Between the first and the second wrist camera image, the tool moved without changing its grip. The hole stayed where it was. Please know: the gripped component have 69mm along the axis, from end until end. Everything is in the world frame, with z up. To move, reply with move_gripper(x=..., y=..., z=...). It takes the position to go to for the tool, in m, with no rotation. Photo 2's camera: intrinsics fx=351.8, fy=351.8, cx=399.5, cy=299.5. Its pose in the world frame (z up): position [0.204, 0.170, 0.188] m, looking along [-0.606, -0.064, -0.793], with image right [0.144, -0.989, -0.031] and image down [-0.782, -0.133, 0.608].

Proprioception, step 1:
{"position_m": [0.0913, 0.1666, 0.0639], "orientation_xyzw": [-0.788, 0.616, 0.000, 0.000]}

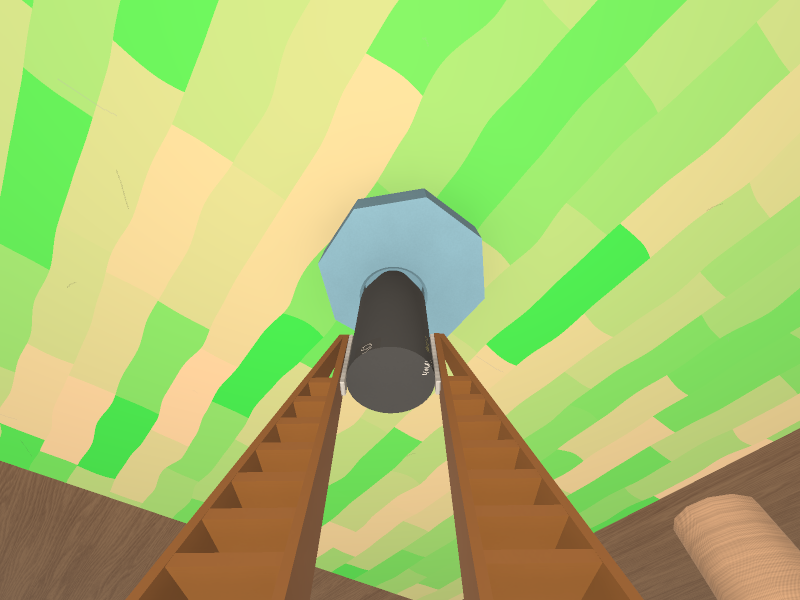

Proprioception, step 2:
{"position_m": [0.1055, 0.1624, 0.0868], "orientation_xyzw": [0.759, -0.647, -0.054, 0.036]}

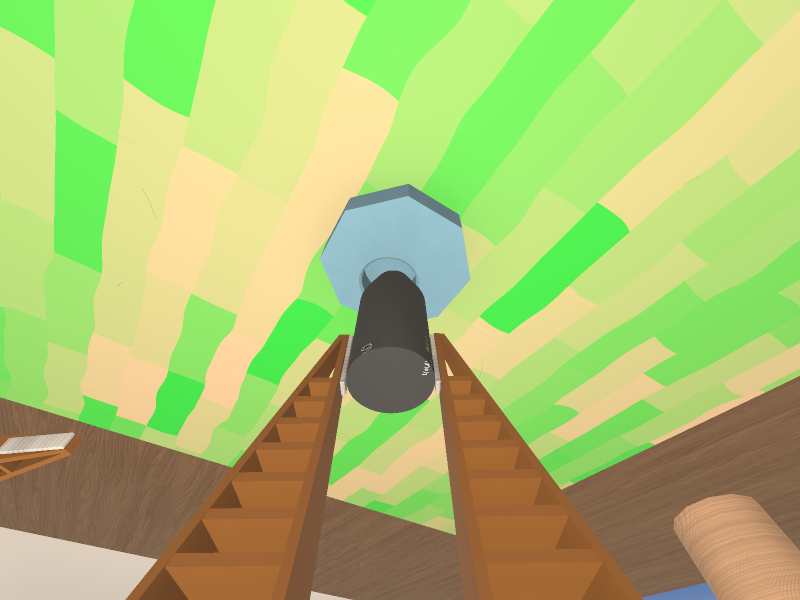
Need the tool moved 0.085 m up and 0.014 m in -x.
move_gripper(x=0.0915, y=0.1624, z=0.1718)
